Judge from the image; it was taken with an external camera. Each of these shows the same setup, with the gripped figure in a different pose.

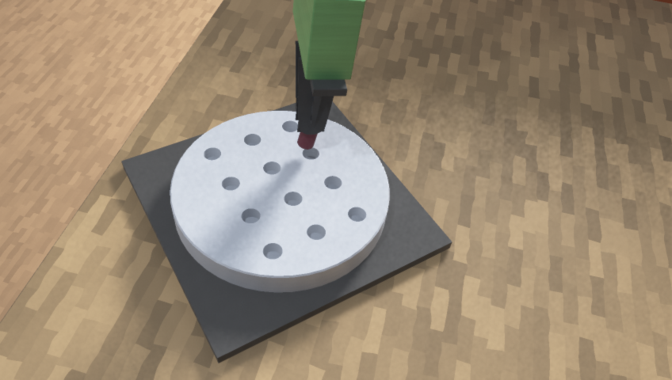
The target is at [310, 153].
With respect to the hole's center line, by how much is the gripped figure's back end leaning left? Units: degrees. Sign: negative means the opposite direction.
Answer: -11
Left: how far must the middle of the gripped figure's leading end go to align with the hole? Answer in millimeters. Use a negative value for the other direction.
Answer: -4.9
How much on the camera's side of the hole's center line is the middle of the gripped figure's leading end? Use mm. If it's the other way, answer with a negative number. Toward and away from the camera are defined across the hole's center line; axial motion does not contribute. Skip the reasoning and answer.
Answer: -1.4
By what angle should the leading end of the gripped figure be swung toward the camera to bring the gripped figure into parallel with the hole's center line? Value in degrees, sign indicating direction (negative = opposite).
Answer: -1
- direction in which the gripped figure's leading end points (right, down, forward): [-0.25, 0.64, 0.73]

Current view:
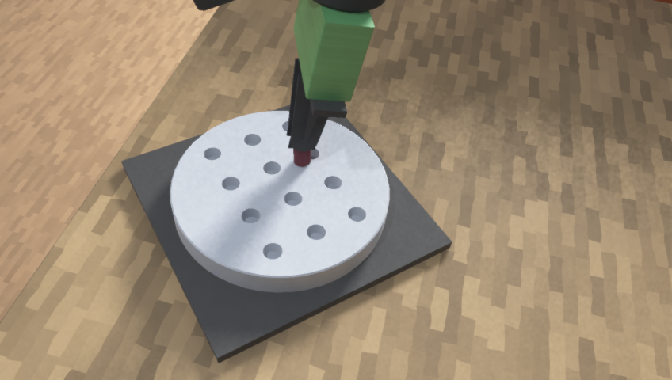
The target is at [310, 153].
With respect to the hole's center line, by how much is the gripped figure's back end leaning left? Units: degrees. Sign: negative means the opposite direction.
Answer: 2
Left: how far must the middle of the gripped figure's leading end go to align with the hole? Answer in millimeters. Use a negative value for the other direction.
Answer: -6.8
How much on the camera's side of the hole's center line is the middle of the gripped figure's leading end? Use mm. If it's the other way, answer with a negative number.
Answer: 10.5
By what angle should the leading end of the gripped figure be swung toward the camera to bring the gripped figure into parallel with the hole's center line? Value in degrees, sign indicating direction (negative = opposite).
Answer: -3
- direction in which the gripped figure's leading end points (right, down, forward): [-0.04, 0.69, 0.73]

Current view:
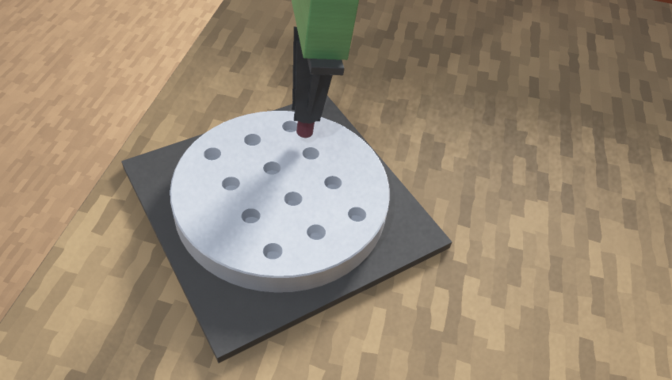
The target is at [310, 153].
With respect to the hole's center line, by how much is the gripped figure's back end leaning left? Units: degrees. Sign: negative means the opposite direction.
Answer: -3
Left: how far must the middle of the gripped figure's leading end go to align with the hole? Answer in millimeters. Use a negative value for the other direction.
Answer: -6.0
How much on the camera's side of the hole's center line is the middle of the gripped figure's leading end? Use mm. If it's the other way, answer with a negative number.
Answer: -14.1
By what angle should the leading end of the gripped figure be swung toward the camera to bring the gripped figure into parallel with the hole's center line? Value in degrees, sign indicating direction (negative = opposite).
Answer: 1
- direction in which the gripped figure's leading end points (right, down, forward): [-0.13, 0.62, 0.77]

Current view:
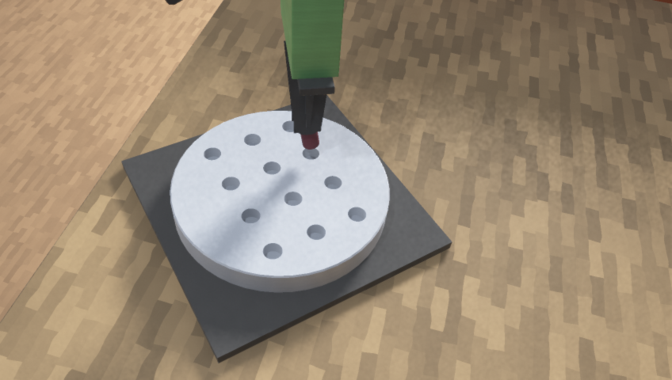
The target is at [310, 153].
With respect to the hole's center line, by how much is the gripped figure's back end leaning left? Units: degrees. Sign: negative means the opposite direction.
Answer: 10
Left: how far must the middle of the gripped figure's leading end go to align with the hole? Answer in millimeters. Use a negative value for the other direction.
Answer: -0.3
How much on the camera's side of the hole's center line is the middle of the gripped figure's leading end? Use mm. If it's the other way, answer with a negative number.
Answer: 2.0
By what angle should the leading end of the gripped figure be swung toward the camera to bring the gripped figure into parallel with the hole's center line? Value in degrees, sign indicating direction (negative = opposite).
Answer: 1
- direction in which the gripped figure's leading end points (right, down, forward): [0.10, 0.63, 0.77]

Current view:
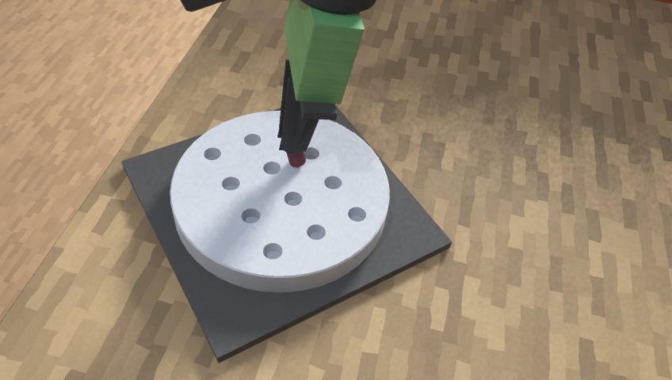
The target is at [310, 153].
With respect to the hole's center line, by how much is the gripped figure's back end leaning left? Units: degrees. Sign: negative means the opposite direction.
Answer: 12
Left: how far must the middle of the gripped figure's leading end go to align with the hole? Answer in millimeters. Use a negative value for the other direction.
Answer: -10.4
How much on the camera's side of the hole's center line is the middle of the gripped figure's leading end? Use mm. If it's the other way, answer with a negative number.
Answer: 11.8
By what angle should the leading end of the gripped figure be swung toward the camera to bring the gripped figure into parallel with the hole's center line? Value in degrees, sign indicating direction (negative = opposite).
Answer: 1
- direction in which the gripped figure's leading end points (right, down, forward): [0.14, 0.62, 0.78]
